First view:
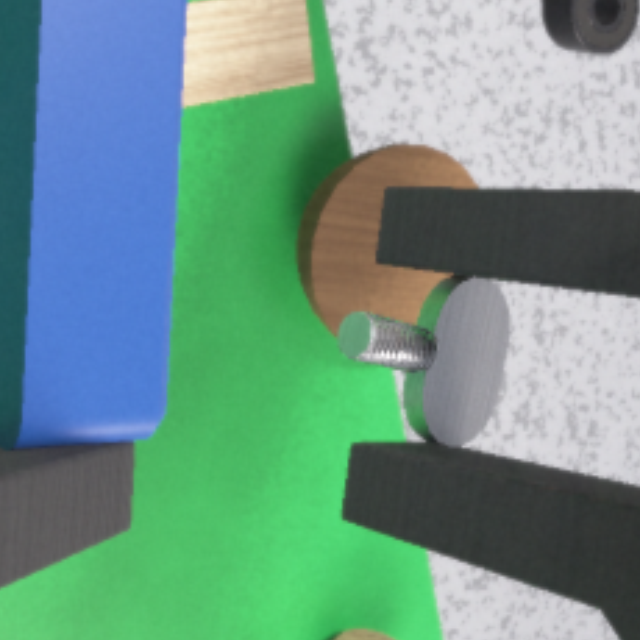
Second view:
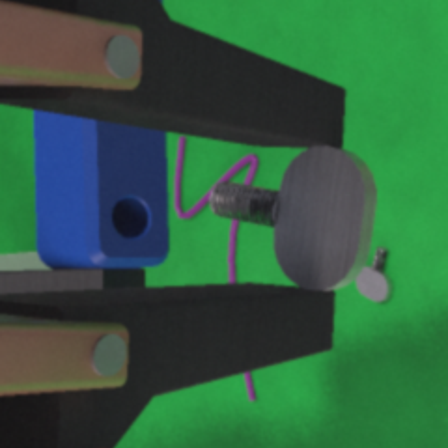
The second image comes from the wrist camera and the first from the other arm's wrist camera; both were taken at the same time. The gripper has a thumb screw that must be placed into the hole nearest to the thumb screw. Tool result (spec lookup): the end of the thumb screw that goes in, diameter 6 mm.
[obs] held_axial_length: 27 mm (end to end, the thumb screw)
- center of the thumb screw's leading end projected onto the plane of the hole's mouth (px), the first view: (150, 340)
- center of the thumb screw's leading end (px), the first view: (354, 334)

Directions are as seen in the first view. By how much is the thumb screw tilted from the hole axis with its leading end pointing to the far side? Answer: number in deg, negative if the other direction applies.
-12

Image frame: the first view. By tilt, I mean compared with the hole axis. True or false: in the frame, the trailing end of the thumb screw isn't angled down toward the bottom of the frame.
False
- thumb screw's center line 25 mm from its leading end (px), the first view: (481, 365)
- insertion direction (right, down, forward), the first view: [-0.74, -0.02, -0.67]
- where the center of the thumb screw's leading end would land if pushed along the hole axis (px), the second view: (120, 209)
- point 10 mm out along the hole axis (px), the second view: (168, 214)
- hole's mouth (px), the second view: (131, 217)
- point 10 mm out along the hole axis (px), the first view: (222, 348)

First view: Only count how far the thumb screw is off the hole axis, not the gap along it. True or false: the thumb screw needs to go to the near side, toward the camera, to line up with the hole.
False

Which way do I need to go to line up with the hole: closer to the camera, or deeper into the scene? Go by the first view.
Deeper into the scene.
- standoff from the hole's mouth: 26.3 mm
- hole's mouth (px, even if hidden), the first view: (140, 351)
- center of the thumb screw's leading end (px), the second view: (221, 198)
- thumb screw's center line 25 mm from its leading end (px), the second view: (354, 224)

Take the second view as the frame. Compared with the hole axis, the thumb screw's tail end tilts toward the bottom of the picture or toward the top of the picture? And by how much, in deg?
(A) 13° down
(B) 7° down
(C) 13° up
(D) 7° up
A

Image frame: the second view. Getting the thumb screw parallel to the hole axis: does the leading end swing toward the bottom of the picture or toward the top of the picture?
down
